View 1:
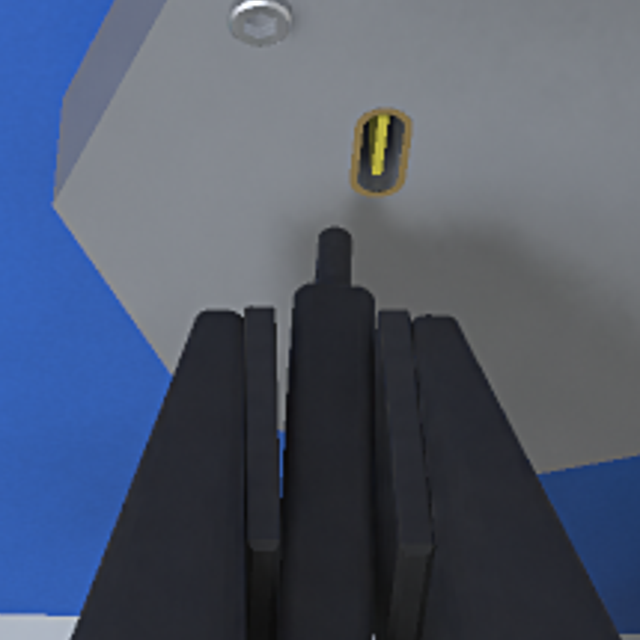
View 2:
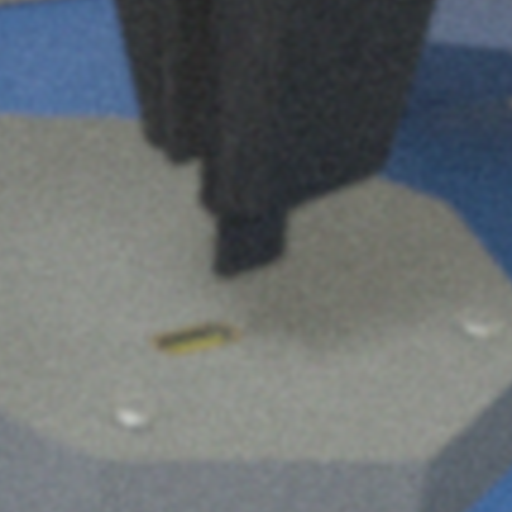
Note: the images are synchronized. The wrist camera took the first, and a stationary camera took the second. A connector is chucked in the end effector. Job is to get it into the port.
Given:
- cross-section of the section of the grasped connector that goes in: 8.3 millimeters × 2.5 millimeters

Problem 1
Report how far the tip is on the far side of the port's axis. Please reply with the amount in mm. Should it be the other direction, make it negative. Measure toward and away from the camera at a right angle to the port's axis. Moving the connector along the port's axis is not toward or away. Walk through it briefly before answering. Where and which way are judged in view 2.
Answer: View 2: tip at [248, 265], port at [195, 338]
View 1: tip at [332, 265], port at [380, 153]
Let g be the gap along the axis, d the offset away from view 2's camera, and s the offset to the right in view 2
s ≈ 4.0 mm
In view 2 it looks 7.7 mm out along the axis: 0.88 g + 0.48 d = 7.7
In view 1 it looks -4.1 mm across the axis (right is positive): 0.65 d - 0.76 s = -4.1
Solving: g = 9.6 mm, d = -1.6 mm
Final answer: -1.6
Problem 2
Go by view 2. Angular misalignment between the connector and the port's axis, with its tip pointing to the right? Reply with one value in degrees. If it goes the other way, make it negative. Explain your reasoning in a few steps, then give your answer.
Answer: Tip at [248, 265]
10 mm back along its center line: [256, 177]
If it were straight, that would be at [262, 172]
The difference has a component of 5.4 px to the left
At about 10.74 px/mm, that's 5.4 / 10.74 = 0.5 mm
Its rear end leans asin(0.5 / 10) = 3° that way, so its tip points to the right
Final answer: 3
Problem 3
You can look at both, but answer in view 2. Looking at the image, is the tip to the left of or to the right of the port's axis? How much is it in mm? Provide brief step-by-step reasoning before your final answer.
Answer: Tip at [248, 265], port at [195, 338]
Gap along the axis ≈ 9.8 mm
Pushed straight in, it lands at [234, 353]
Its miss has a component of 41.3 px to the right
Scale that way ≈ 10.34 px/mm
Offset = 41.3 / 10.34 = 4.0 mm
Final answer: 4.0 mm right
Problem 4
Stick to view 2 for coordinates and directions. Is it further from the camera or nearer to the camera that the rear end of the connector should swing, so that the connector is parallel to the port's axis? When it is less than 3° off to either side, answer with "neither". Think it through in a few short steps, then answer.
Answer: If it were straight, the connector would be seen about 63° from end-on
It's seen about 56° from end-on
Its rear end leans 63 - 56 = 7° nearer to the camera, so its tip points further from the camera
Final answer: further
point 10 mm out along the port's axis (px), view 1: [387, 252]
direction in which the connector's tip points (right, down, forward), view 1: [0.10, -0.66, 0.74]
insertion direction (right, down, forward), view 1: [0.04, -0.75, 0.66]
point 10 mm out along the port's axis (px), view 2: [208, 248]
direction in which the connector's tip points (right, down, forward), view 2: [-0.01, 0.91, 0.42]
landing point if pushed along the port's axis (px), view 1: [328, 169]
